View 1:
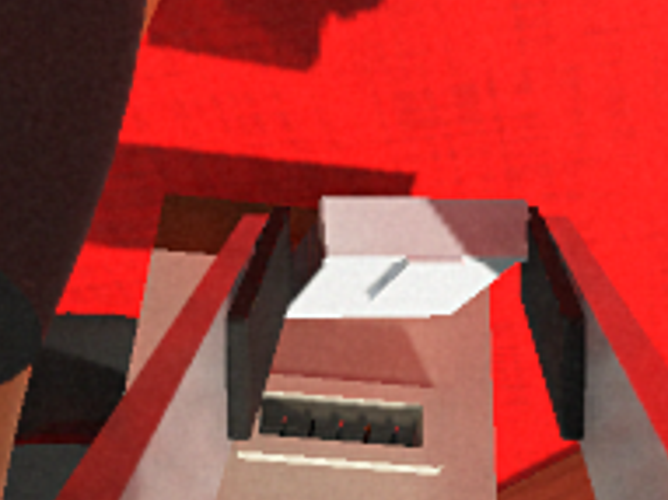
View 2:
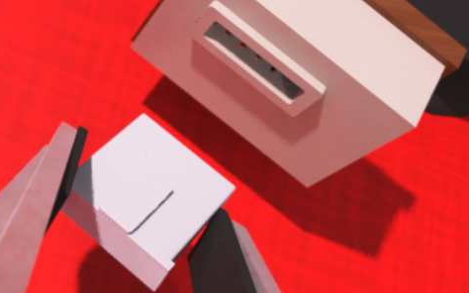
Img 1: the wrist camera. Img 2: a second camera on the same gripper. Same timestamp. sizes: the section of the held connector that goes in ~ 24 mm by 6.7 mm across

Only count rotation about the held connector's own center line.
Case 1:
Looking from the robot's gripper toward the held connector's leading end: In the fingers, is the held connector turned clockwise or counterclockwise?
Counterclockwise
